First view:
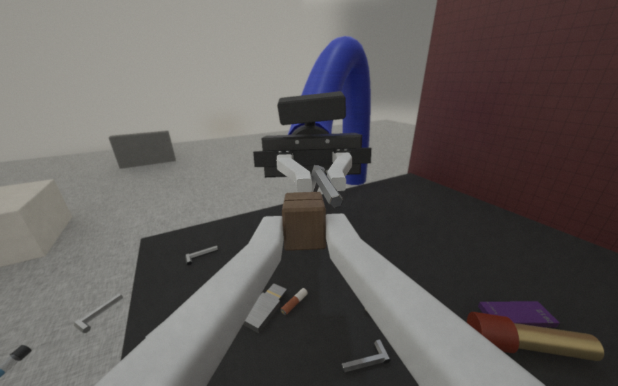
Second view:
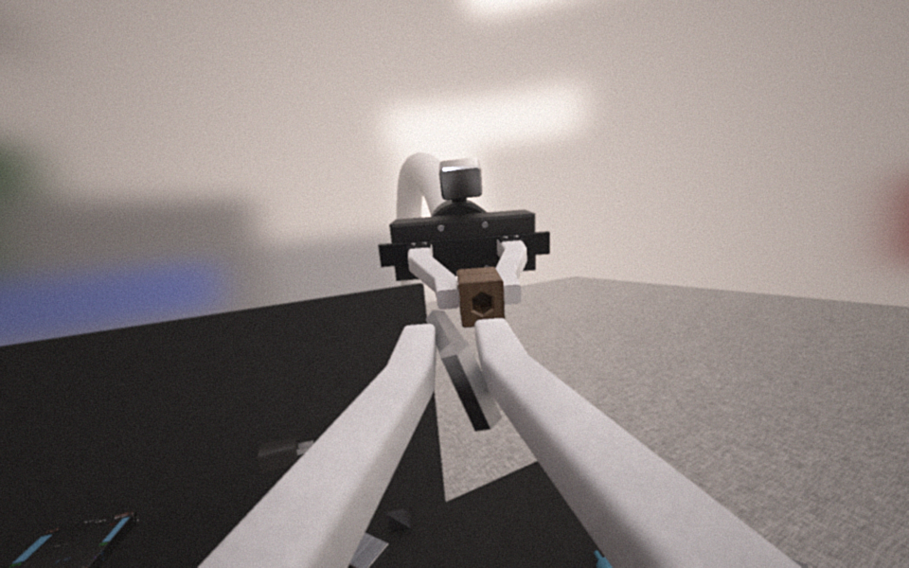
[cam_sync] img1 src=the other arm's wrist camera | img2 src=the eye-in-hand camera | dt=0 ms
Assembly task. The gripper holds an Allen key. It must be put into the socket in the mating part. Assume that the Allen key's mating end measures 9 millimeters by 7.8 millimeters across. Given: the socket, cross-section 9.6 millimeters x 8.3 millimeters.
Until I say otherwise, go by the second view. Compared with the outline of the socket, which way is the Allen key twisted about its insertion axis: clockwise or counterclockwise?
It's twisted counterclockwise.

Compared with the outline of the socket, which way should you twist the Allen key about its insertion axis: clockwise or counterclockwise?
Twist it clockwise.

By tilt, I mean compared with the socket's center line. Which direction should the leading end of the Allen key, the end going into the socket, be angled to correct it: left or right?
right

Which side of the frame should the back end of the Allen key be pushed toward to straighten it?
Left

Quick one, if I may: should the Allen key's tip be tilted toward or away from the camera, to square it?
Toward

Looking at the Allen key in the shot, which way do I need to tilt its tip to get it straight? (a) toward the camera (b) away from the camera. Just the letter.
a

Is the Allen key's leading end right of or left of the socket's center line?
left

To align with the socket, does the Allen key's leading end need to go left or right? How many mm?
right, 18.9 mm
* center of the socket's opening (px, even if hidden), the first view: (303,210)
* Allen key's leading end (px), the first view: (336,201)
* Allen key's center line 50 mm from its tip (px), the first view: (317,172)
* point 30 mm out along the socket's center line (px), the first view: (303,193)
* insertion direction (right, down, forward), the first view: [0.03, 0.30, -0.95]
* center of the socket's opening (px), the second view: (482,304)
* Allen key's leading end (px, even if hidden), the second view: (437,319)
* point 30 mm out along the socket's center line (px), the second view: (491,333)
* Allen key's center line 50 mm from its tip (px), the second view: (461,365)
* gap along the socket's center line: 12.3 mm
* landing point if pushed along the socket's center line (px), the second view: (437,308)
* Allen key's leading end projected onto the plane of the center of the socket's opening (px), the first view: (339,209)
